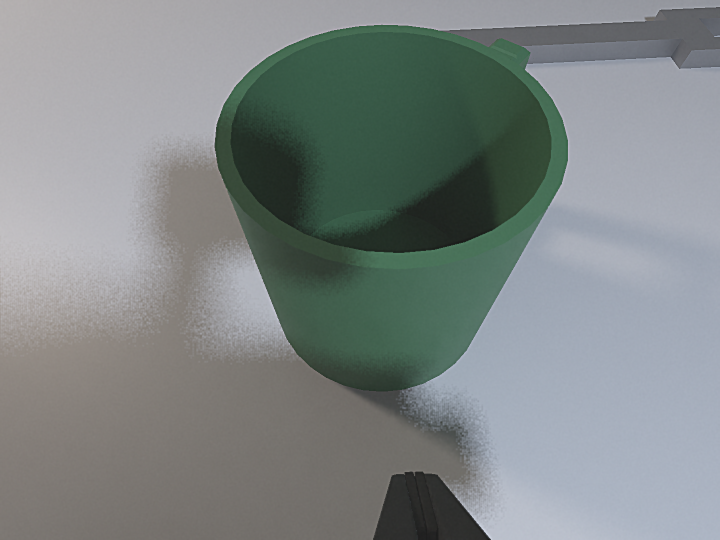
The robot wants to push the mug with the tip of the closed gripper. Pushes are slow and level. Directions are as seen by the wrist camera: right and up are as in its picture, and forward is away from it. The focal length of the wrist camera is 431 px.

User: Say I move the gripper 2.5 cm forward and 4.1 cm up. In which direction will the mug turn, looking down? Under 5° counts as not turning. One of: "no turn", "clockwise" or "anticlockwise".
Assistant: no turn

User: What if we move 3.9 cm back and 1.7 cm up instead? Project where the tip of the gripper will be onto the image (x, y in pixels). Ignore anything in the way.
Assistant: (449, 500)
